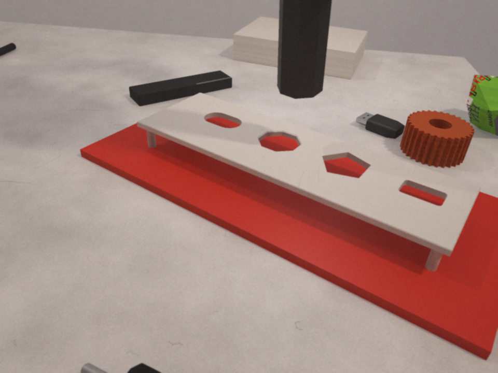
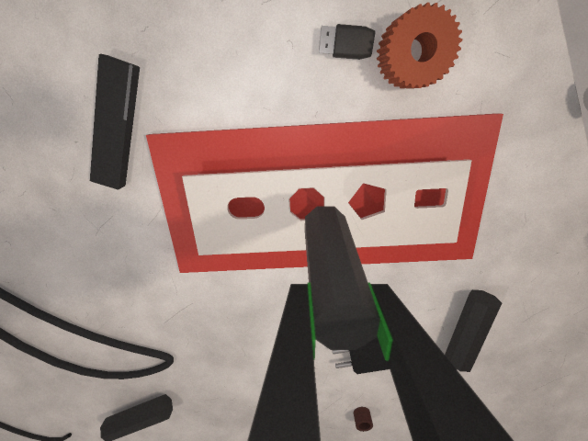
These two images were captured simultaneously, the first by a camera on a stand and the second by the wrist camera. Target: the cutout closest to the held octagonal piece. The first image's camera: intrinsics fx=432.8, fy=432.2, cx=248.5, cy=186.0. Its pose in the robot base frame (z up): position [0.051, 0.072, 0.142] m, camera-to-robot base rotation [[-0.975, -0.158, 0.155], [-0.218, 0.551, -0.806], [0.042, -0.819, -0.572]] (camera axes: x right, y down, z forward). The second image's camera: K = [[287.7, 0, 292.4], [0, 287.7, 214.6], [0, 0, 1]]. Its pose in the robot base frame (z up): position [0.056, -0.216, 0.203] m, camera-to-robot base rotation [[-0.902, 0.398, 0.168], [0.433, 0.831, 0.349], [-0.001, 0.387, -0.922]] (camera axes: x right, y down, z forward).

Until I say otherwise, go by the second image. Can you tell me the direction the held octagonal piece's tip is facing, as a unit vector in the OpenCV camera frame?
[-0.01, -0.48, 0.88]
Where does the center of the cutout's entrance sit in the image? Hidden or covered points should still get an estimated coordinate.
(307, 205)
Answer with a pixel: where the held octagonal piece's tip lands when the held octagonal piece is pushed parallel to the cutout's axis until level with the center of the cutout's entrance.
(319, 202)
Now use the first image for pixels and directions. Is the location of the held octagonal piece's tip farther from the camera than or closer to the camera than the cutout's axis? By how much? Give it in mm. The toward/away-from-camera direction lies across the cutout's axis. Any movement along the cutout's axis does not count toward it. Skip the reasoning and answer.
Closer, 3.1 mm
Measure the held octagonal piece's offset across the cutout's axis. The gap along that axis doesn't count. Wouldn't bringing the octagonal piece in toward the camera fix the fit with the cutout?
No
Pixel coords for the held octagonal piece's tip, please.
(299, 88)
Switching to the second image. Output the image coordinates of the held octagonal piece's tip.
(324, 223)
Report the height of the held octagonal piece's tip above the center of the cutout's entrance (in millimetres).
34.1 mm
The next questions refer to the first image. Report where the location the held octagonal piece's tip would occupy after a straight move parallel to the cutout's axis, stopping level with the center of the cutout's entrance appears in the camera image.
(293, 144)
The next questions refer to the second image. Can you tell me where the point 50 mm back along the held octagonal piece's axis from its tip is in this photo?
(337, 285)
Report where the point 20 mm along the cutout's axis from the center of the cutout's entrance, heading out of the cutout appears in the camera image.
(308, 216)
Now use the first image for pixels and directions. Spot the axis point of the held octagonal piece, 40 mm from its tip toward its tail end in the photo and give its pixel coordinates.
(304, 10)
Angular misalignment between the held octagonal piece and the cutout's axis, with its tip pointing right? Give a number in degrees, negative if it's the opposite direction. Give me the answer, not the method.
3
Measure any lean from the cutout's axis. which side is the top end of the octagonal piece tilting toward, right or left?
left
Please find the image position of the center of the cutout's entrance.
(279, 140)
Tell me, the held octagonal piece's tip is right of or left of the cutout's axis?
Right
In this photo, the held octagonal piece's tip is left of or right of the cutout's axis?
Right
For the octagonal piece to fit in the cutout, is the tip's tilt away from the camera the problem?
Yes
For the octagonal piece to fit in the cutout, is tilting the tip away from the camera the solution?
No
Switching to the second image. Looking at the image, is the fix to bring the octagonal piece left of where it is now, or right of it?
The fix is to bring it left.
